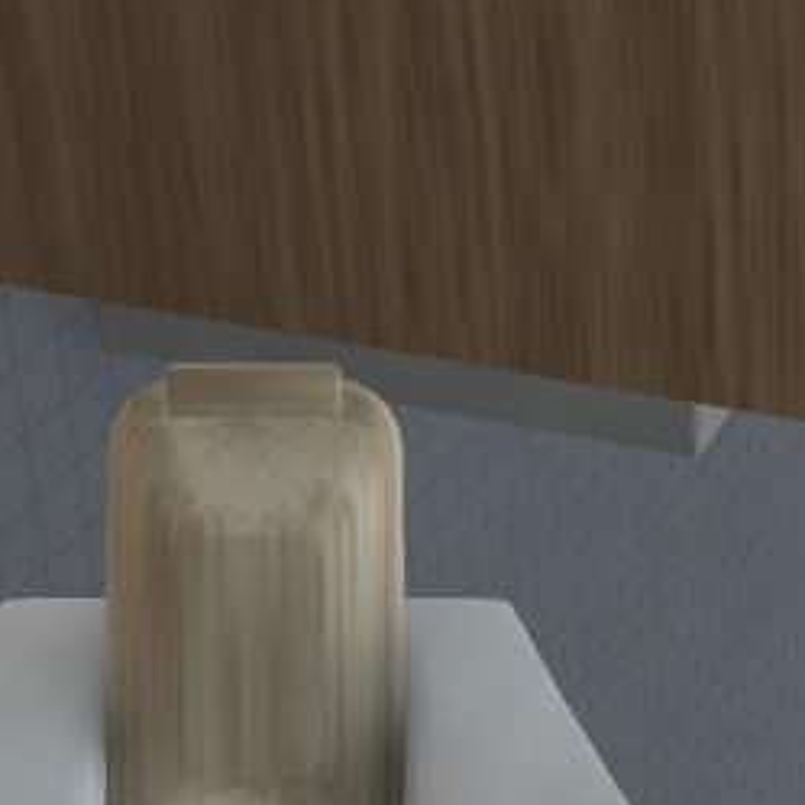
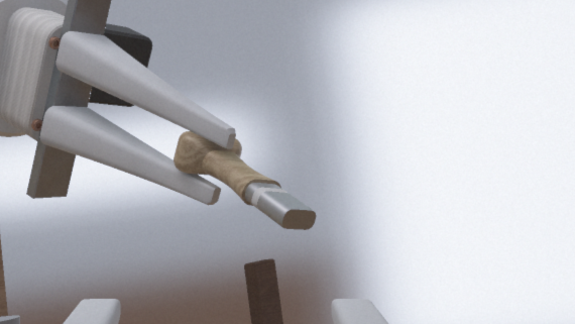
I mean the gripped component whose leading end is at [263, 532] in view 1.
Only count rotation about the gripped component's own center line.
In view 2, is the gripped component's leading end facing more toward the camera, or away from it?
Toward
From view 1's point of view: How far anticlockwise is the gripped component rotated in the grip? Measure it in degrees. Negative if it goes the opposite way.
0.0
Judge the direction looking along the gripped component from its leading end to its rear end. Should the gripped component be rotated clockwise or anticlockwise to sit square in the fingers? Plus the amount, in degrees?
0.0°
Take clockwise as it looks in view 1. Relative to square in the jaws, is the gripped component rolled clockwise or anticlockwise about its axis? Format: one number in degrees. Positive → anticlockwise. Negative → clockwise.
0.0
